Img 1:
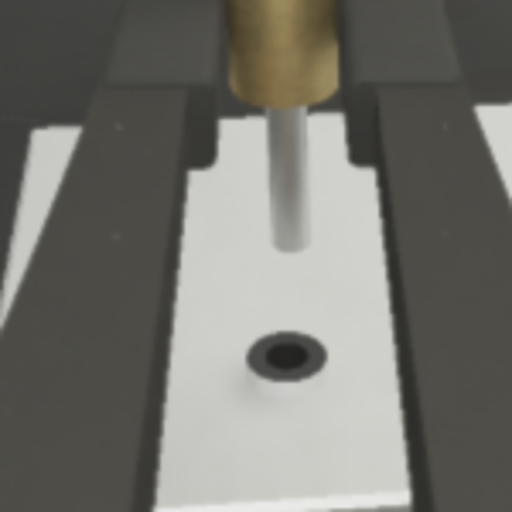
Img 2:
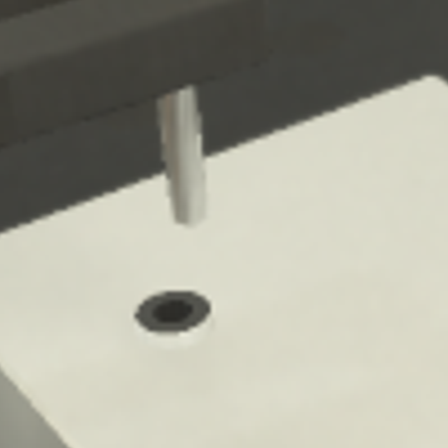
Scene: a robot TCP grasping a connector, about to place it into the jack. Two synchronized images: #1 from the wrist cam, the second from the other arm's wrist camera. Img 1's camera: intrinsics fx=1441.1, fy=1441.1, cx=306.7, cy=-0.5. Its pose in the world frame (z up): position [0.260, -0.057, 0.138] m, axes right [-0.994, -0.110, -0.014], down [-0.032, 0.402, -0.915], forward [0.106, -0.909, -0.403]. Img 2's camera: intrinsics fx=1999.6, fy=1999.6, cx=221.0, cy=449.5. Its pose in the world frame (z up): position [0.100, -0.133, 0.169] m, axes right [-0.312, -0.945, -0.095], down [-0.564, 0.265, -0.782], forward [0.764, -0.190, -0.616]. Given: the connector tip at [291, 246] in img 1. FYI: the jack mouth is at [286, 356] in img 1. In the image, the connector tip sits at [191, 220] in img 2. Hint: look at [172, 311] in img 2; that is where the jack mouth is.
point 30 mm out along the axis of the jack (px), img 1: [280, 89]
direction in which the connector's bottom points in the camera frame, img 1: [0.03, 0.92, 0.40]
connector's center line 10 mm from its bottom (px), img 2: [181, 135]
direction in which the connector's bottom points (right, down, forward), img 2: [0.09, 0.79, 0.60]
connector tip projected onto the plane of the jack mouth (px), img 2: [201, 305]
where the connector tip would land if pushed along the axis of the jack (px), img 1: [293, 337]

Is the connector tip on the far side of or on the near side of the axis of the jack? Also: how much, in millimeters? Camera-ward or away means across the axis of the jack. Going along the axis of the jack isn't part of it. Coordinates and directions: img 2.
0 mm

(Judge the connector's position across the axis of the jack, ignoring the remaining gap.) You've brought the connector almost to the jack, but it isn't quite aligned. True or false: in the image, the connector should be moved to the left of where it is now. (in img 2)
True
